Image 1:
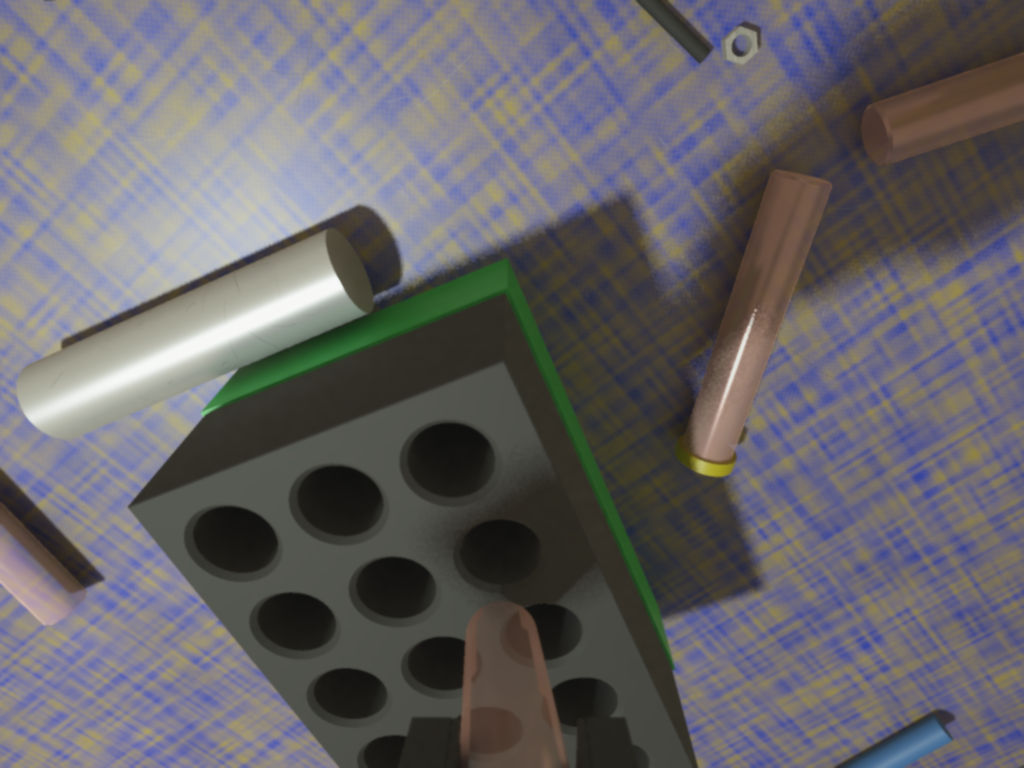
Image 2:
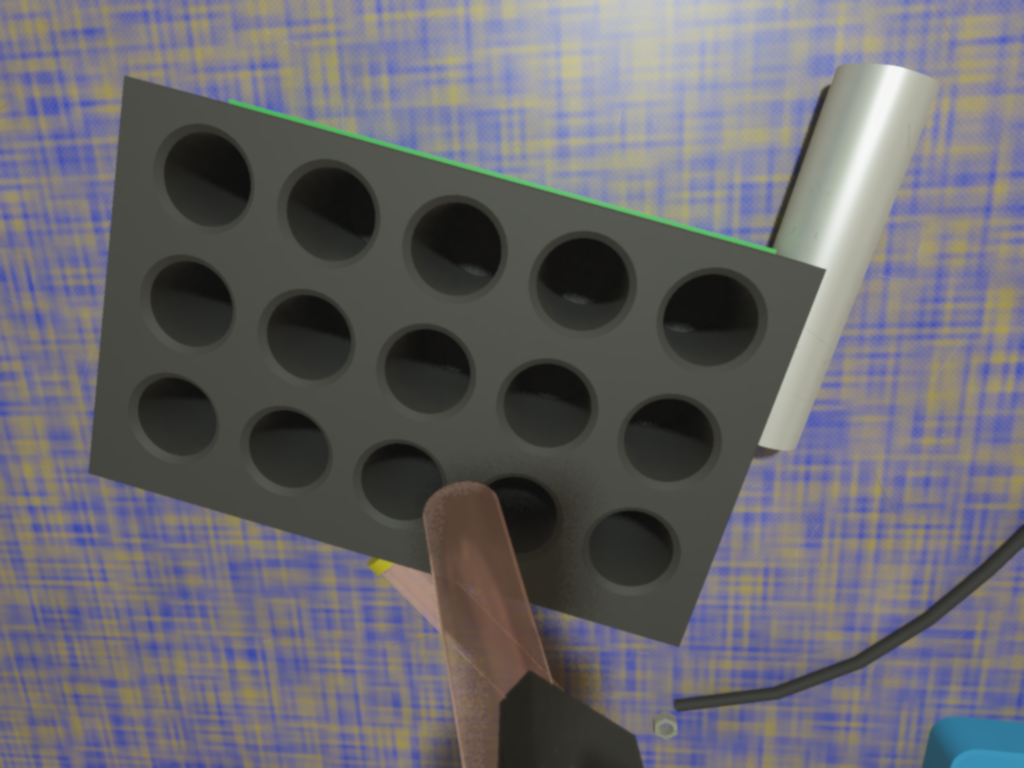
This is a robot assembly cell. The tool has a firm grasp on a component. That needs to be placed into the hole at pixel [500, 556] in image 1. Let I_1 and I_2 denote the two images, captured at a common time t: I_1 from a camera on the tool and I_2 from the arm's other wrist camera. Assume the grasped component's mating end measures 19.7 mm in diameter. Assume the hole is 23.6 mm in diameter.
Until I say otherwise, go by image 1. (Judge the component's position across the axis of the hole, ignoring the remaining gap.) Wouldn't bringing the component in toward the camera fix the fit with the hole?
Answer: Yes
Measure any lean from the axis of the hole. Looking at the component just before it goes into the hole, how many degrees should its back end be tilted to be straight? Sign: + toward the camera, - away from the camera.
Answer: -26°
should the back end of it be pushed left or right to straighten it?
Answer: left
